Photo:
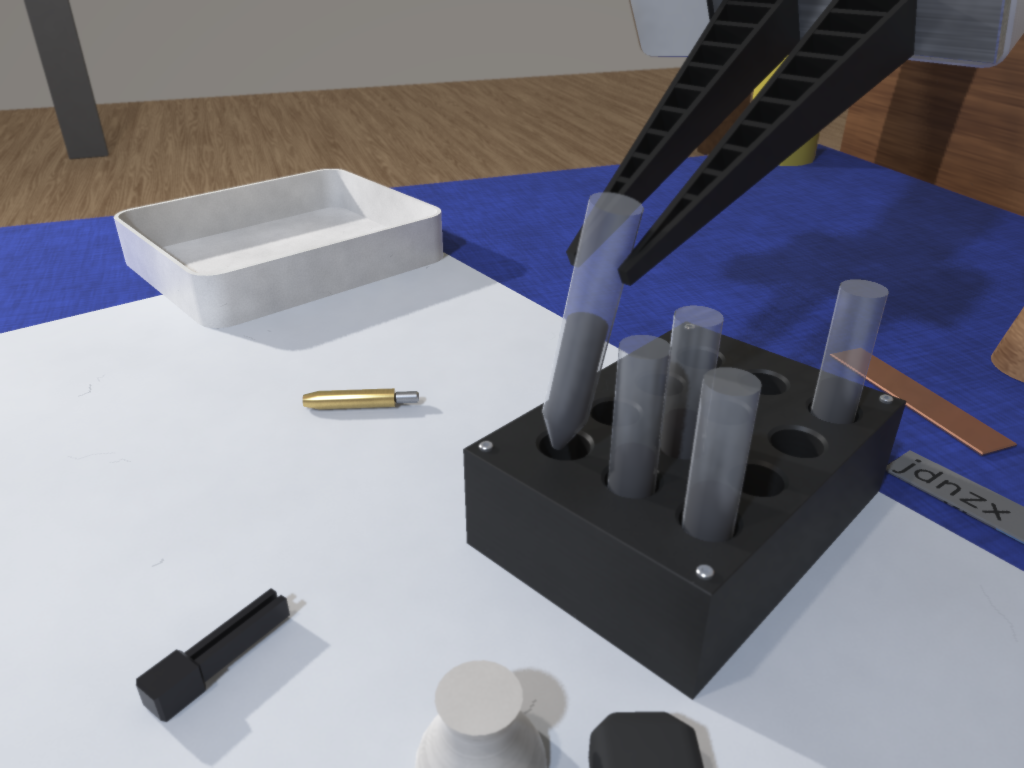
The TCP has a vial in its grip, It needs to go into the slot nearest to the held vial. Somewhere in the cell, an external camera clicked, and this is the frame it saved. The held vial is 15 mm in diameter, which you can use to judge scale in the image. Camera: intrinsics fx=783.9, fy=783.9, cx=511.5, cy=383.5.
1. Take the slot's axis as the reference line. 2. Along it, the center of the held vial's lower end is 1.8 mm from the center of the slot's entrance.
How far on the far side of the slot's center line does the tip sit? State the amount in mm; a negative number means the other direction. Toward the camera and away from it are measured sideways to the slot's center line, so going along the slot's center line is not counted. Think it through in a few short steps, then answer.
Tip at x=557, y=446, slot at x=564, y=443
Gap along the axis ≈ 1.8 mm
Pushed straight in, it lands at x=557, y=450
Its miss has a component of 7.6 px towards the camera
Scale that way ≈ 1.73 px/mm
Offset = 7.6 / 1.73 = 4.4 mm
Answer: -4.4
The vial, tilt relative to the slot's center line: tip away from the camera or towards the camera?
away
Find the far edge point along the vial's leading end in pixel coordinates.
x=557, y=442
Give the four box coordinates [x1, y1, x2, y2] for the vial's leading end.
[552, 442, 563, 449]
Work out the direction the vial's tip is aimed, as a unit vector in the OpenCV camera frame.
[-0.15, 0.81, 0.57]
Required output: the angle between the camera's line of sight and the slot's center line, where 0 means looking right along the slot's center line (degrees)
55
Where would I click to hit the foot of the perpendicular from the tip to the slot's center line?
x=565, y=438
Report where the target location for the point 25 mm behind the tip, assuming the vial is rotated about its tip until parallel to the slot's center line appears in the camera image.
x=560, y=381
